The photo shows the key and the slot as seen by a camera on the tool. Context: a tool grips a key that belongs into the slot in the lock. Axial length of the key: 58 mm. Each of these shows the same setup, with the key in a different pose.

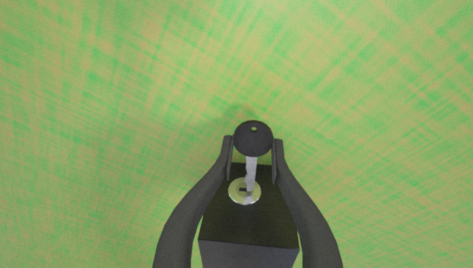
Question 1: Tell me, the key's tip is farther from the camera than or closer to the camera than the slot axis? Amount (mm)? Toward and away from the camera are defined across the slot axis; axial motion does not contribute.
closer, 1.8 mm

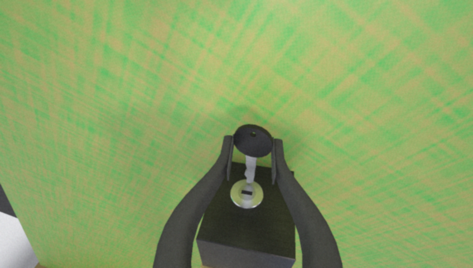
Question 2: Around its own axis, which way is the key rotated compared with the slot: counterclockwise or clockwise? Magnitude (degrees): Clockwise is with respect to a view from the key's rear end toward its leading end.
clockwise, 6.8°
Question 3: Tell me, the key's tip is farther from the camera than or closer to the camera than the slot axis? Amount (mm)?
farther, 9.0 mm

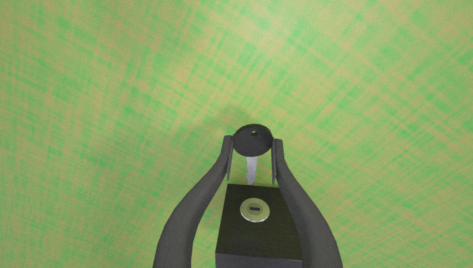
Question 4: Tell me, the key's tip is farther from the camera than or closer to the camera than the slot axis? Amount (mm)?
closer, 0.9 mm

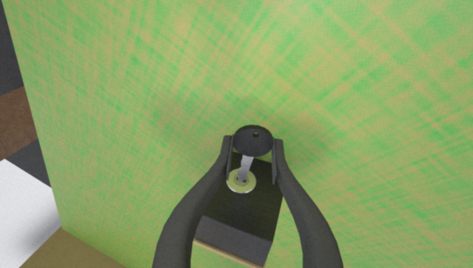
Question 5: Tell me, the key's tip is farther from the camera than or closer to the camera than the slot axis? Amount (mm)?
closer, 7.4 mm

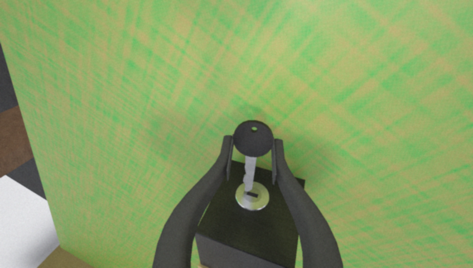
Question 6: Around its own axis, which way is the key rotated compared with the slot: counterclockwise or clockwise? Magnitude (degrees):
counterclockwise, 9.1°
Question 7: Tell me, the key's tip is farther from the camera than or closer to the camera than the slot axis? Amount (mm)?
farther, 2.2 mm

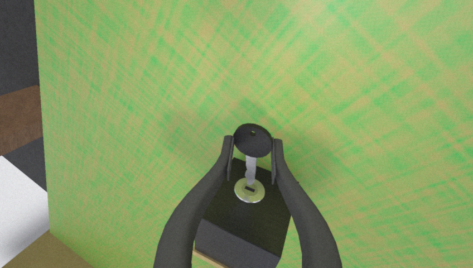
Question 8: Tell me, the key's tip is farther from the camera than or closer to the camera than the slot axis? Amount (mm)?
closer, 2.2 mm

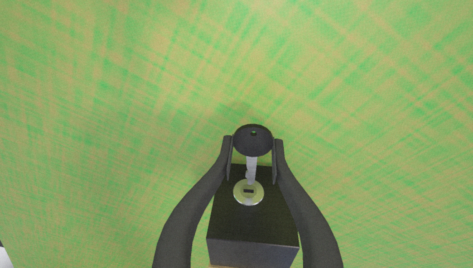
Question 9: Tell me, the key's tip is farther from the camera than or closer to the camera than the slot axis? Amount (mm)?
0.0 mm

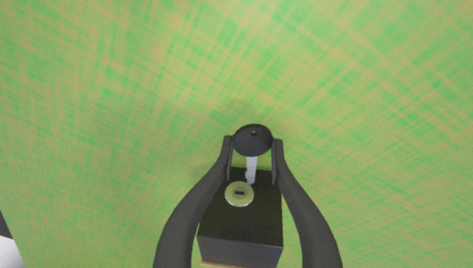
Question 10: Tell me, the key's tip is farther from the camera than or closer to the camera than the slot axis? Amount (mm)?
closer, 4.2 mm
